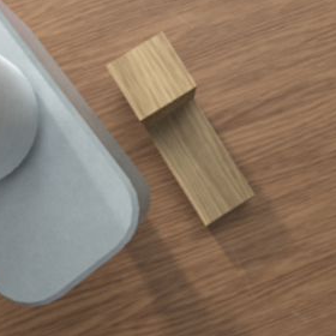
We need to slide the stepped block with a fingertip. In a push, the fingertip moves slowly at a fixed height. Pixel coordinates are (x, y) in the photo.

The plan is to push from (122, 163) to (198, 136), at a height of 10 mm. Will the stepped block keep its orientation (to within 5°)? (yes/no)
no
